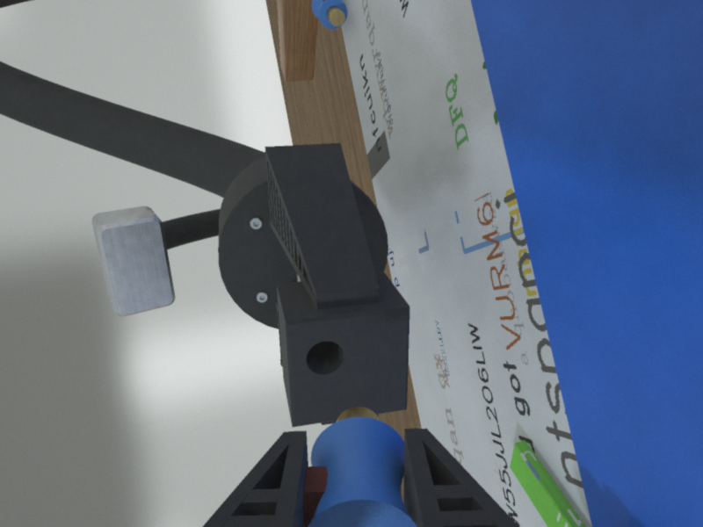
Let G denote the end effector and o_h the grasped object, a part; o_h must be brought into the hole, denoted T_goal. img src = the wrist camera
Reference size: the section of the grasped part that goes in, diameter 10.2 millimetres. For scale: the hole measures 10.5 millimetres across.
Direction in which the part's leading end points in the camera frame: [-0.01, -0.29, 0.96]
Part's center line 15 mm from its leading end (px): (359, 469)
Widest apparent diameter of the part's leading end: 43 px
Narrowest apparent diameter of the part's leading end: 37 px
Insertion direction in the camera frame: [-0.22, -0.35, 0.91]
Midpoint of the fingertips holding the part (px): (356, 468)

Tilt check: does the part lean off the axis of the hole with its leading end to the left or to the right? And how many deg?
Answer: 11° right

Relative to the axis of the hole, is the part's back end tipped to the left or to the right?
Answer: Left

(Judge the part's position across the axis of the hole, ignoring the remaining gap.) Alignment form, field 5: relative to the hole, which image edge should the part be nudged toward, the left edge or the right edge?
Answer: Left edge

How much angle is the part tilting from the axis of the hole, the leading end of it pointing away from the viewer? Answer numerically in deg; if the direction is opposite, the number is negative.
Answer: +8

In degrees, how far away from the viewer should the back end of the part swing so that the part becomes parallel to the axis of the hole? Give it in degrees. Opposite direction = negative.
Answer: +8

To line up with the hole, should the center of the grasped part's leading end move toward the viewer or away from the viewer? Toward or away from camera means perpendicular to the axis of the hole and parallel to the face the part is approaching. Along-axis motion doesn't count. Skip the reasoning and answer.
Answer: Toward

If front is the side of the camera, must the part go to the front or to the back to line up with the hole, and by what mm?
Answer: To the front, 2 mm.
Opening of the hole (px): (325, 358)
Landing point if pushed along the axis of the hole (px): (334, 359)
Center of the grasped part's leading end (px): (358, 425)
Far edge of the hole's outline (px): (330, 373)
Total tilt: 13°
